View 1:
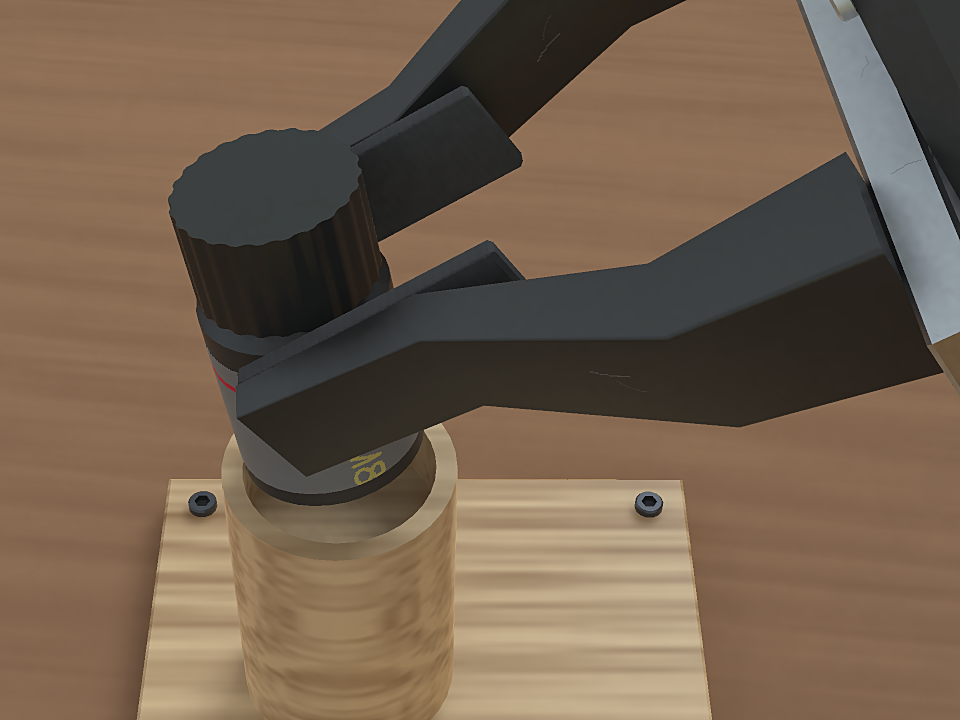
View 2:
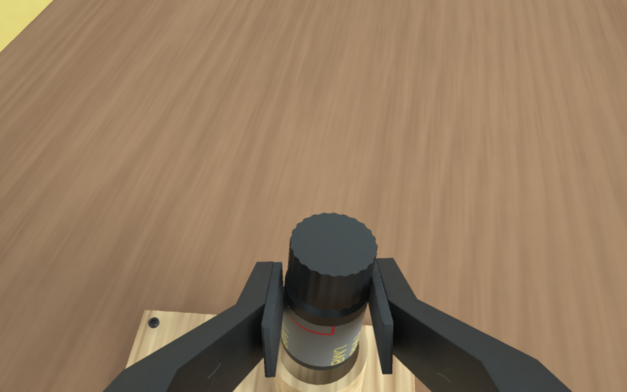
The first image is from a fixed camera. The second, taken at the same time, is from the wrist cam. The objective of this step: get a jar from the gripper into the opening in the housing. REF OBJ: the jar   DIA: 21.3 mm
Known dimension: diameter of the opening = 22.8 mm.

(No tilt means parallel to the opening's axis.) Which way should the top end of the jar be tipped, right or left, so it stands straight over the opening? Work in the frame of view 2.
It should be tipped left.

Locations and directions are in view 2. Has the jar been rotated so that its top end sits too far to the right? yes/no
yes

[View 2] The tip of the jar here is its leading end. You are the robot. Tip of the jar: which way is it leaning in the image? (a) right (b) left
b

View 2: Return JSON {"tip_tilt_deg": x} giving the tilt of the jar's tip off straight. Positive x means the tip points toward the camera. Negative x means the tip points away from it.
{"tip_tilt_deg": 9}

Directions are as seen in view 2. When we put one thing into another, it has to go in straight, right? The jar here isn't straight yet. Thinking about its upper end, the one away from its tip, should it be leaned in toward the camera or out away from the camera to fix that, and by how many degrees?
In toward the camera, 9 degrees.
